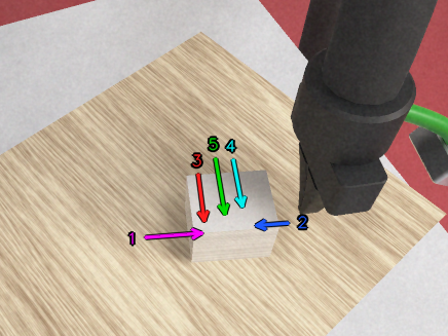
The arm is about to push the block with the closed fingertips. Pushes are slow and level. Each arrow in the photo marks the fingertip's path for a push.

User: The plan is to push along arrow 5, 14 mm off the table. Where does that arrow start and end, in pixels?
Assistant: From (215, 159) to (224, 213)

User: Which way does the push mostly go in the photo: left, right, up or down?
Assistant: down

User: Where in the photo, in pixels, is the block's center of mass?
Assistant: (228, 216)

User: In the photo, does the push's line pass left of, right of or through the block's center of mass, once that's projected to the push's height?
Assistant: Through it

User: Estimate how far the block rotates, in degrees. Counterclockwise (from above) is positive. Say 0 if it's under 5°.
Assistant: 0
